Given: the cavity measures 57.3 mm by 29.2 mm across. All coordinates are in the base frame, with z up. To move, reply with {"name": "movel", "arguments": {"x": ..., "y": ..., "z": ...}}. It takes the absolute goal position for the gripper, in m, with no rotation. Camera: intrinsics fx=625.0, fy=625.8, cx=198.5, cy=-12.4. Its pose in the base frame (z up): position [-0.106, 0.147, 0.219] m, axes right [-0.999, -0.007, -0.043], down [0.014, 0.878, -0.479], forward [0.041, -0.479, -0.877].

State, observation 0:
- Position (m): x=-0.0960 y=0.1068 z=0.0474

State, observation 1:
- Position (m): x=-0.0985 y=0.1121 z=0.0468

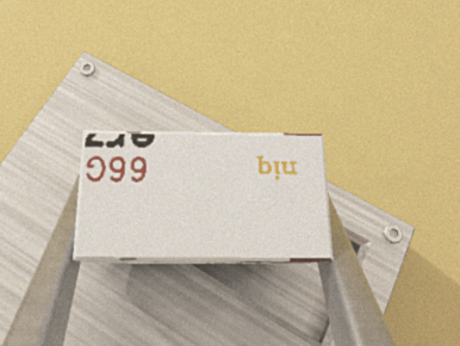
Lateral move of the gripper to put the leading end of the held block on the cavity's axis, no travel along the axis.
{"name": "movel", "arguments": {"x": -0.1157, "y": 0.1179, "z": 0.0465}}

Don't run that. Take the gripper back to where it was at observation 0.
{"name": "movel", "arguments": {"x": -0.0960, "y": 0.1068, "z": 0.0474}}

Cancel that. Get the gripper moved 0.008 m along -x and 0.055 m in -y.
{"name": "movel", "arguments": {"x": -0.1065, "y": 0.0571, "z": 0.0468}}
